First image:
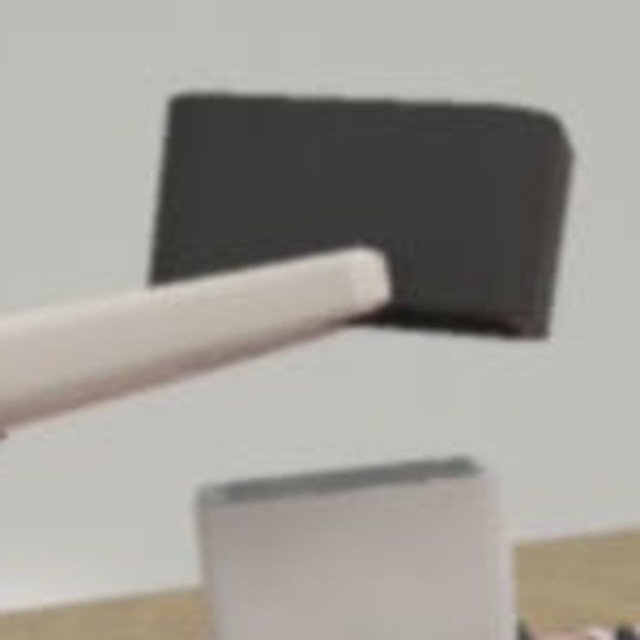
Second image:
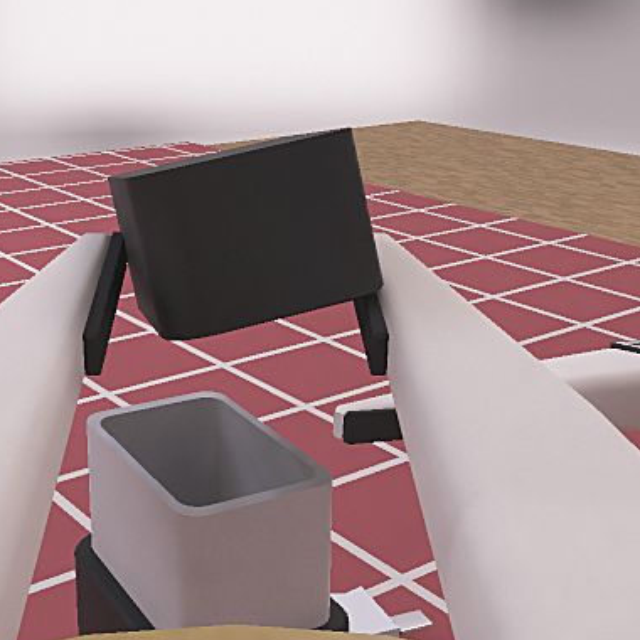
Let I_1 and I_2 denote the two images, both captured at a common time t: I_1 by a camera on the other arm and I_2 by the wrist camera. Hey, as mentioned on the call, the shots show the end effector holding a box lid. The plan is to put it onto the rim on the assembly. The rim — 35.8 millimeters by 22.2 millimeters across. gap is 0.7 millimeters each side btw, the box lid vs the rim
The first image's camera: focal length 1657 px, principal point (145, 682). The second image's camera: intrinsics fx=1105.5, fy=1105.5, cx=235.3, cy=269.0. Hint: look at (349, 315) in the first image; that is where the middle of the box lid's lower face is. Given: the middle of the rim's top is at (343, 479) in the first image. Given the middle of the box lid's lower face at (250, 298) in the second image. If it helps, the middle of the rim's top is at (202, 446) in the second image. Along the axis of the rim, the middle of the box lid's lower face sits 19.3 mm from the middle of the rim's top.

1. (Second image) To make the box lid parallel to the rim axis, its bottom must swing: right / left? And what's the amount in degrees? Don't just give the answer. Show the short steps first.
Bottom at (250, 298)
20 mm back along its center line: (218, 155)
If it were straight, that would be at (250, 154)
The difference has a component of 31.5 px left
At about 7.48 px/mm, that's 31.5 / 7.48 = 4.2 mm
Its rear end leans asin(4.2 / 20) = 12° that way, so its bottom points right
Final answer: left, 12°
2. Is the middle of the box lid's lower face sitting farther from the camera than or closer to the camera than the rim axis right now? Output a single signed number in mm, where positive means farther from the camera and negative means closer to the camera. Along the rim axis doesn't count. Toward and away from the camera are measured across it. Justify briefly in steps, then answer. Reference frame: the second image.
The second image: bottom at (250, 298), rim at (202, 446)
The first image: bottom at (349, 315), rim at (343, 479)
Let g be the gap along the axis, d the offset away from the second image's camera, and s the offset to the right in the second image
s ≈ 6.7 mm
In the second image it looks 19.8 mm out along the axis: 0.91 g + 0.42 d - 0.01 s = 19.8
In the first image it looks 2.3 mm across the axis (right is positive): 0.91 d - 0.41 s = 2.3
Solving: g = 19.3 mm, d = 5.5 mm
Final answer: 5.5
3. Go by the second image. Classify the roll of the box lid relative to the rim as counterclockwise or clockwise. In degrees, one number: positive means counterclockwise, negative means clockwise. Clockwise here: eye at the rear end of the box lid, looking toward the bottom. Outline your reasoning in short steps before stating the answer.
Across its bottom, its midline runs from (148, 323) to (349, 274)
Matched to the rim, that would run from (156, 326) to (337, 272)
So it's rolled about 16° clockwise
Final answer: -16
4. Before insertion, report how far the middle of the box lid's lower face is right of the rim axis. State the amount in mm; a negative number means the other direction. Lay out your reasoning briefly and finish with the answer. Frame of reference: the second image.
Bottom at (250, 298), rim at (202, 446)
Gap along the axis ≈ 19.3 mm
Pushed straight on, it lands at (250, 428)
Its miss has a component of 48.3 px right
Scale that way ≈ 7.17 px/mm
Offset = 48.3 / 7.17 = 6.7 mm
Final answer: 6.7
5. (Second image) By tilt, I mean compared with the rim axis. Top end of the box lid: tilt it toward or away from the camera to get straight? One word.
toward
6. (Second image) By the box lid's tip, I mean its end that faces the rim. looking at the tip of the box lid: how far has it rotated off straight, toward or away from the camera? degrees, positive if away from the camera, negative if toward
-9°
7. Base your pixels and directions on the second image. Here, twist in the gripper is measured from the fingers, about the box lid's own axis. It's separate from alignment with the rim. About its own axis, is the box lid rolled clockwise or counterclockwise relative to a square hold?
counterclockwise
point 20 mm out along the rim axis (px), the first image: (328, 309)
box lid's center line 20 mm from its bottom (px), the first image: (373, 130)
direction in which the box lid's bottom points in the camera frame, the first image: [-0.11, 0.99, 0.13]
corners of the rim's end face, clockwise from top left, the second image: (79, 415), (215, 388), (342, 480), (185, 521)
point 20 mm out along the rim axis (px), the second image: (200, 306)
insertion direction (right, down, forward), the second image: [0.00, 0.96, 0.27]
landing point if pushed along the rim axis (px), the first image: (365, 487)
